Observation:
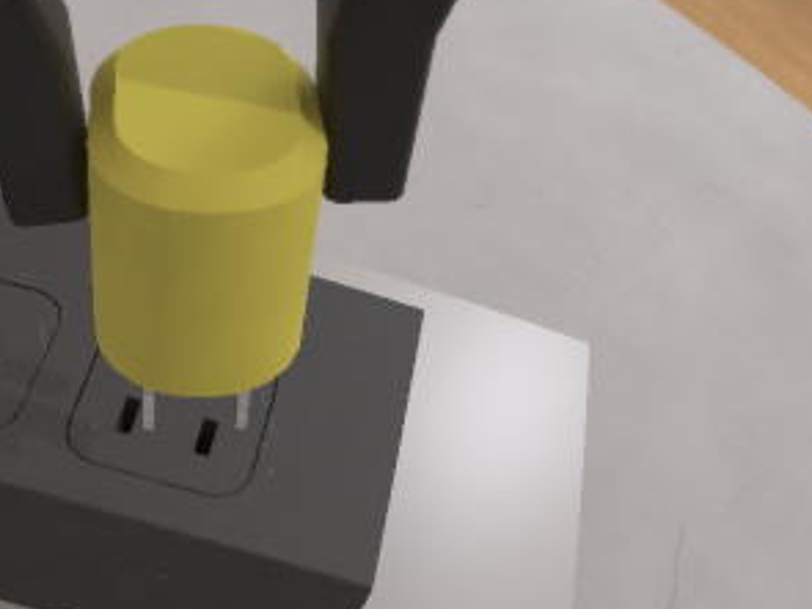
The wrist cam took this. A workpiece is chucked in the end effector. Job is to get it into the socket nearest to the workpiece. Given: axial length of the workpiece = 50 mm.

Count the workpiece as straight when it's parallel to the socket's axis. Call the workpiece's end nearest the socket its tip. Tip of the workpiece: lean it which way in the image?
Left
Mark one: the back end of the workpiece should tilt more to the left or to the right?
right
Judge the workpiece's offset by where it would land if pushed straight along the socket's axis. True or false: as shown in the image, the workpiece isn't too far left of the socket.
True
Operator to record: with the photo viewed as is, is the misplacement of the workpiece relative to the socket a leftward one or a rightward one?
Rightward
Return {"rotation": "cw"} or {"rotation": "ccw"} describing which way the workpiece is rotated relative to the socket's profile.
{"rotation": "ccw"}
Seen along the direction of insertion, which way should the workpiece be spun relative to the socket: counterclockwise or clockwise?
It should be spun clockwise.
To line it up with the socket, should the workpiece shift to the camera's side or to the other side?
the other side
